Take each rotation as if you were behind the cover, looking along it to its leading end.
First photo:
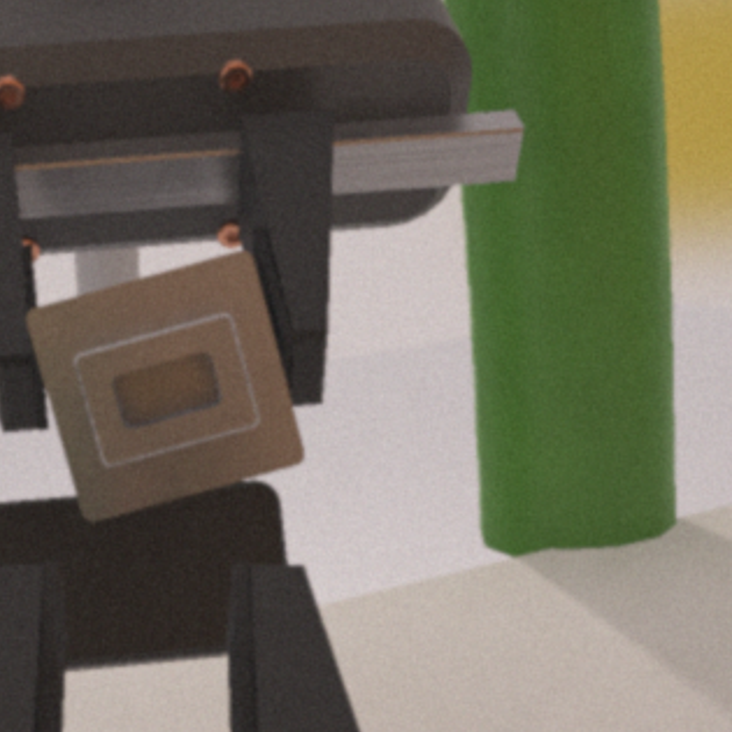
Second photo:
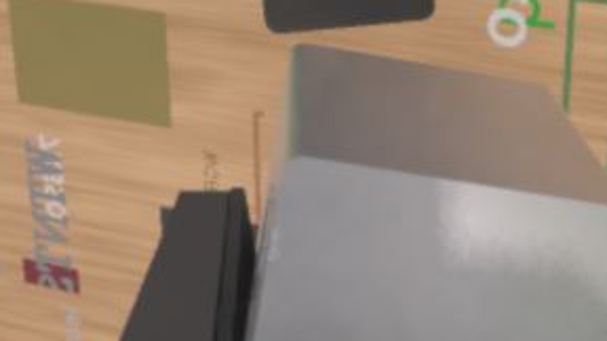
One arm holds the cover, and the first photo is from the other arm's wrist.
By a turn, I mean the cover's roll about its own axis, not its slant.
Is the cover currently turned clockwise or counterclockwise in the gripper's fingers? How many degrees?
11° clockwise

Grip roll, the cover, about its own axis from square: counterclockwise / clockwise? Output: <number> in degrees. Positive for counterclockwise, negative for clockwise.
-11
